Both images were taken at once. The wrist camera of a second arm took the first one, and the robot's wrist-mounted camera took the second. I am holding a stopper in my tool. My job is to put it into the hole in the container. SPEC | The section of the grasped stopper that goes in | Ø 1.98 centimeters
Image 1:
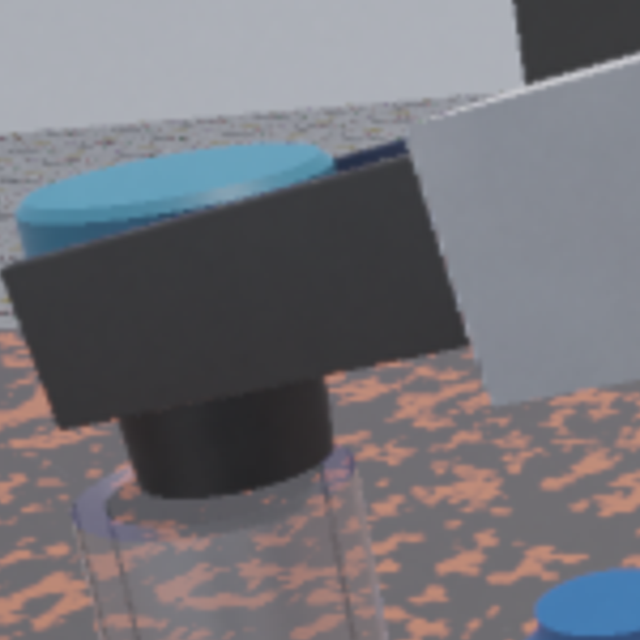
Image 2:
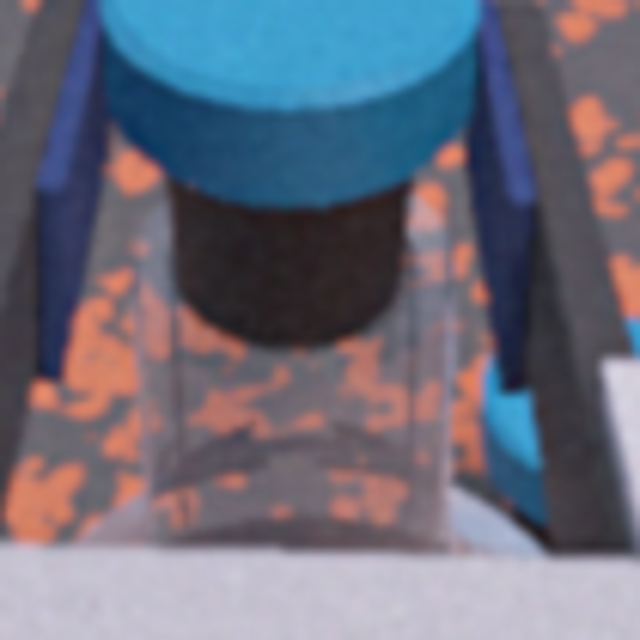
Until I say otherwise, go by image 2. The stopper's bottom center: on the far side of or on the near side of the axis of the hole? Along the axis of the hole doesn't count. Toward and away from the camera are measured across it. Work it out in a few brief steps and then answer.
Image 2: bottom at x=289, y=267, hole at x=292, y=261
Image 1: bottom at x=236, y=463, hole at x=215, y=485
Let g be the gap along the axis, d the offset away from image 2's camera, and s the offset to the right in image 2
s ≈ -0.3 mm
In image 2 it looks -0.4 mm out along the axis: 0.73 g + 0.68 d = -0.4
In image 1 it looks 2.3 mm across the axis (right is positive): -0.77 d + 0.64 s = 2.3
Solving: g = 2.5 mm, d = -3.2 mm
=> near side
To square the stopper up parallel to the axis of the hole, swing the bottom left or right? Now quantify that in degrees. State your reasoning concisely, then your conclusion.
Bottom at x=289, y=267
20 mm back along its center line: x=289, y=57
If it were straight, that would be at x=285, y=62
The difference has a component of 4.5 px right
At about 13.4 px/mm, that's 4.5 / 13.4 = 0.3 mm
Its top leans asin(0.3 / 20) = 1° that way, so its bottom points left
=> 1° right
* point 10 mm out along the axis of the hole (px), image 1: x=193, y=383
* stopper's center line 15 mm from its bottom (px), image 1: x=202, y=305
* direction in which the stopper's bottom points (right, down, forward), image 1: [0.13, 0.93, 0.34]
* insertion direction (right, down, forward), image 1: [0.12, 0.92, 0.37]
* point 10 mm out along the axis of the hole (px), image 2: x=290, y=164
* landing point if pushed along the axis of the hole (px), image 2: x=289, y=291
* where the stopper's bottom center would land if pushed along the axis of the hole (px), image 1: x=241, y=488
